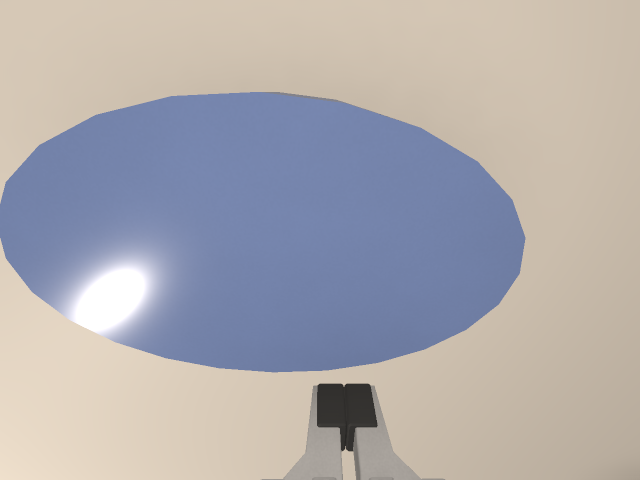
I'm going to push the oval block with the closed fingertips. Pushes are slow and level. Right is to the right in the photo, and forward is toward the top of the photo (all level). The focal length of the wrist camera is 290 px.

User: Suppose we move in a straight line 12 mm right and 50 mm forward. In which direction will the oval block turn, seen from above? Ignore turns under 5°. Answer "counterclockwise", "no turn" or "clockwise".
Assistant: counterclockwise

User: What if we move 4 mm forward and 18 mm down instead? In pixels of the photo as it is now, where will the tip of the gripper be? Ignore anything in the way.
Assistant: [340, 351]

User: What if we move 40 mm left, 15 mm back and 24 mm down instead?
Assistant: [256, 371]

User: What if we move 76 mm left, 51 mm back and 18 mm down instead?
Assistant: [191, 428]
